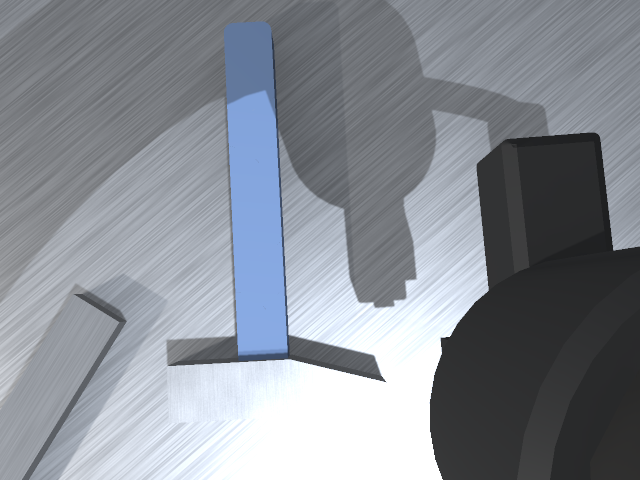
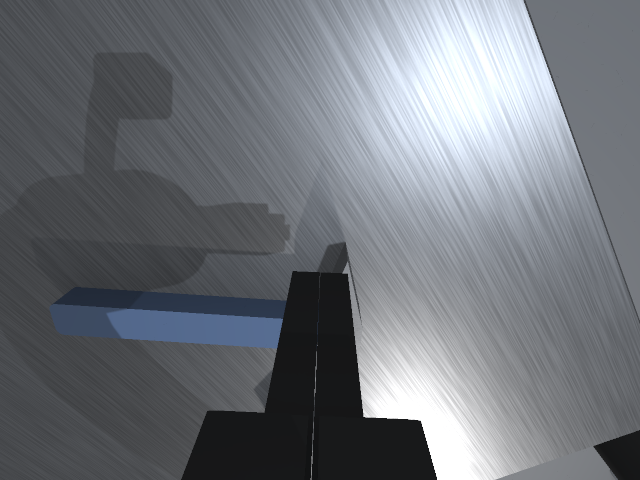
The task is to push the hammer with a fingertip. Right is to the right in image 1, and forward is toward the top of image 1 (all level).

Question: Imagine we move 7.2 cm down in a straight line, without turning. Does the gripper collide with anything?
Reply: No
